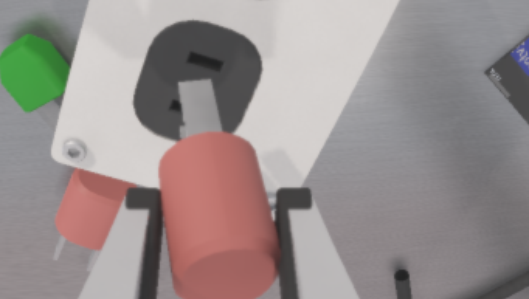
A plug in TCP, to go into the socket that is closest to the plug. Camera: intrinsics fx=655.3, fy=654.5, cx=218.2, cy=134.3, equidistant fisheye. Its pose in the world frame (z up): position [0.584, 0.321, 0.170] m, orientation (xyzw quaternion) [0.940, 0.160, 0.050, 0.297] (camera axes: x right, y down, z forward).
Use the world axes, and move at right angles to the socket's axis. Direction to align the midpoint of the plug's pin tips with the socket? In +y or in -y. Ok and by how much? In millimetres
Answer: 3 mm -y

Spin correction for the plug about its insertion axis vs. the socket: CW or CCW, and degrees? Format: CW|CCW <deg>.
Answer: CW 19

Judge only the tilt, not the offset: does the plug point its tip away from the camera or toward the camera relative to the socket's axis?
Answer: toward

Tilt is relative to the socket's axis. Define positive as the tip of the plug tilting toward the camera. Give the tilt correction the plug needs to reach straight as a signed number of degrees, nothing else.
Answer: -13

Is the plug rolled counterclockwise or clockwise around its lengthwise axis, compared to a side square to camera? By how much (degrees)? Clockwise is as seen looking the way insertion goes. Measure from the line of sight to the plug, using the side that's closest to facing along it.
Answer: 7° clockwise

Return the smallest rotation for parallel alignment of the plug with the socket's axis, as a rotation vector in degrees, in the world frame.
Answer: [-10, -13, 0]

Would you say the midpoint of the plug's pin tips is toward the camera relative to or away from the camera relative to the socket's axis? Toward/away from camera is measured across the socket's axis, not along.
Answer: toward

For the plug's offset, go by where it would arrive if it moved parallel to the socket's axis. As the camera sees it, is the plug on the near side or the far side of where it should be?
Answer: the near side

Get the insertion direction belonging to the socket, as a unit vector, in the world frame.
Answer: [0.00, 0.00, -1.00]

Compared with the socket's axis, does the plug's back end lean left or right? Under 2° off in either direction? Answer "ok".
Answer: right

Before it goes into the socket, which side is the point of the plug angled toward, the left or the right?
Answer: It's angled toward the left.

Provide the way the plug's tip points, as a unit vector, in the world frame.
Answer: [-0.23, 0.17, -0.96]

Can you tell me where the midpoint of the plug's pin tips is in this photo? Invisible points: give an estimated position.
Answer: (194, 104)

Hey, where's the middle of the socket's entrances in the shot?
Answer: (196, 87)

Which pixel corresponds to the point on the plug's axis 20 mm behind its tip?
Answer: (209, 183)

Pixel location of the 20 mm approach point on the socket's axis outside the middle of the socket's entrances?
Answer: (193, 140)

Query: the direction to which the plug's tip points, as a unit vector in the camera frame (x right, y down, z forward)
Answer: [-0.16, -0.74, 0.65]

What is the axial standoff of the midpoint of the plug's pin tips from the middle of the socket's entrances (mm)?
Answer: 12

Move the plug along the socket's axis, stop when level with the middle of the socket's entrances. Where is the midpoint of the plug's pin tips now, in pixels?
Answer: (196, 74)

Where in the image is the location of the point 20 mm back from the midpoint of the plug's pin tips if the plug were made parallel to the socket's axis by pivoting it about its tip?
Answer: (191, 165)
